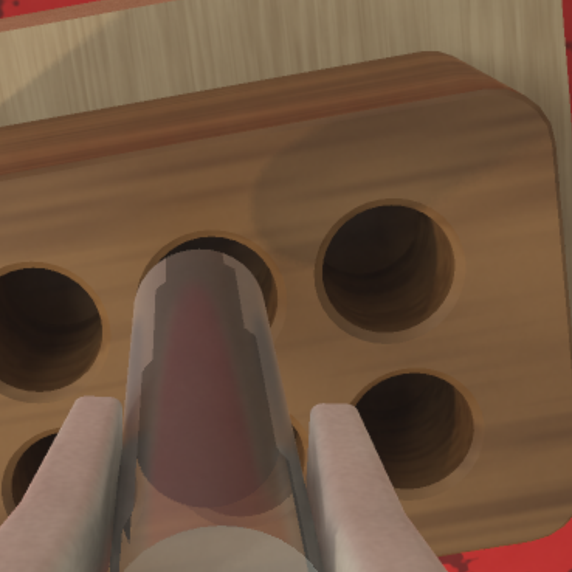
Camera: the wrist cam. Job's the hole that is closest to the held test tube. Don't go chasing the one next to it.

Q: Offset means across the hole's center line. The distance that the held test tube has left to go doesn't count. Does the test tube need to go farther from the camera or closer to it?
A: Farther from the camera, by 4.6 mm.

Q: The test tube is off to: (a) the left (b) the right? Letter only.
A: a

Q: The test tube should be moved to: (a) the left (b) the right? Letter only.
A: b

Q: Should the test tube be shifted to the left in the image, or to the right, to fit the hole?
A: It should be shifted to the right.
